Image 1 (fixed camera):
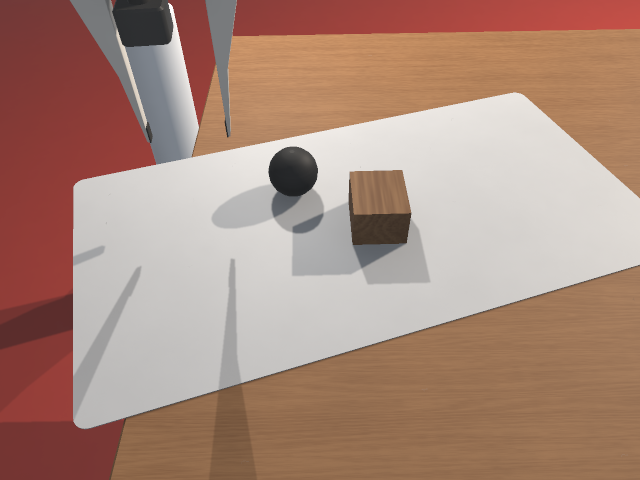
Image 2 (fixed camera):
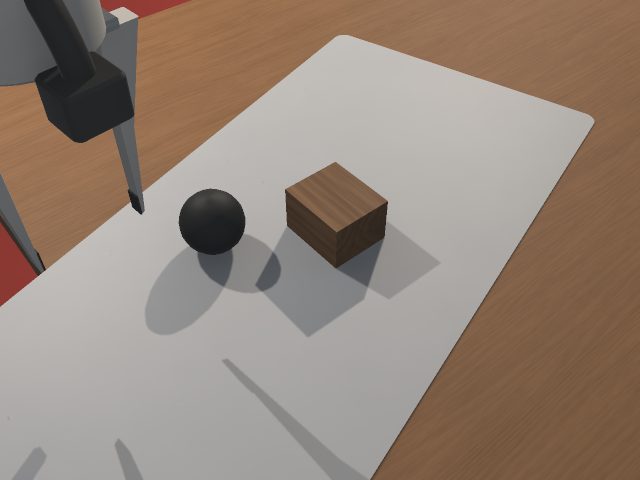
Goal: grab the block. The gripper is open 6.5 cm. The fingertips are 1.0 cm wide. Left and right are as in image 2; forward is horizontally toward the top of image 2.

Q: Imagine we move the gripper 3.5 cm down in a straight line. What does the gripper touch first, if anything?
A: Nothing
